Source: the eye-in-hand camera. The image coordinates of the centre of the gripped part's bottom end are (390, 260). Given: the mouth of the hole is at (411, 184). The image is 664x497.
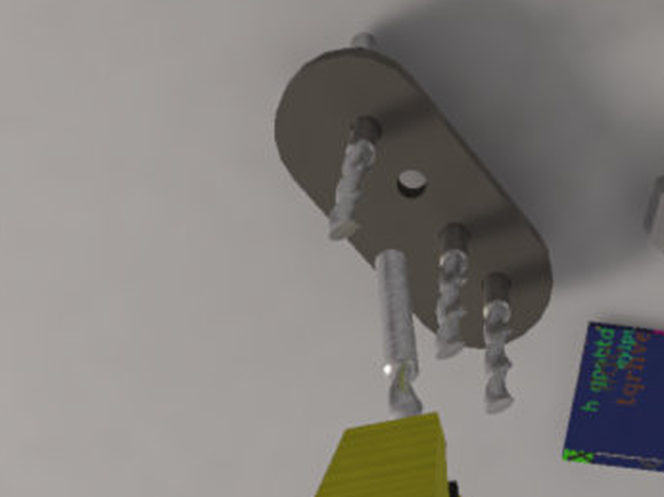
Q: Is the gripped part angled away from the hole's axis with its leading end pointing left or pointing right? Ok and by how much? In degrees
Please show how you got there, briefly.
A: Leading end at (390, 260)
30 mm back along its center line: (403, 391)
If it were straight, that would be at (377, 354)
The difference has a component of 31.3 px right
At about 7.58 px/mm, that's 31.3 / 7.58 = 4.1 mm
Its back end leans asin(4.1 / 30) = 8° that way, so its leading end points left
Final answer: Left, 8°
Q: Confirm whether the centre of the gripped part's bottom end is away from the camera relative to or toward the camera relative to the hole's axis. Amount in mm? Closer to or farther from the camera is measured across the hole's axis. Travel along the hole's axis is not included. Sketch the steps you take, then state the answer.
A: Leading end at (390, 260), hole at (411, 184)
Gap along the axis ≈ 36.7 mm
Pushed straight in, it lands at (403, 174)
Its miss has a component of 8.7 px toward the camera
Scale that way ≈ 5.46 px/mm
Offset = 8.7 / 5.46 = 1.6 mm
Final answer: Toward, 1.6 mm
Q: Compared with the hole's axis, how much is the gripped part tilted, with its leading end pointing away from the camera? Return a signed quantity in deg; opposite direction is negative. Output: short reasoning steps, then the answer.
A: Leading end at (390, 260)
30 mm back along its center line: (403, 391)
If it were straight, that would be at (377, 354)
The difference has a component of 35.9 px away from the camera
At about 6.6 px/mm, that's 35.9 / 6.6 = 5.4 mm
Its back end leans asin(5.4 / 30) = 10° that way, so its leading end points toward the camera
Final answer: -10
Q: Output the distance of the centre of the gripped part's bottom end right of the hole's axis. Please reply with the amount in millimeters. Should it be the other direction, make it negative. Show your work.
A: Leading end at (390, 260), hole at (411, 184)
Gap along the axis ≈ 36.7 mm
Pushed straight in, it lands at (403, 174)
Its miss has a component of 9.7 px left
Scale that way ≈ 5.76 px/mm
Offset = 9.7 / 5.76 = 1.7 mm
Final answer: -1.7
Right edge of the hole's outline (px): (426, 186)
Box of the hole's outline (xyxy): [396, 170, 426, 198]
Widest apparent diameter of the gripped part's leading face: 25 px
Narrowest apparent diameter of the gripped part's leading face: 21 px
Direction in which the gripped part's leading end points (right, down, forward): [-0.11, -0.69, 0.72]
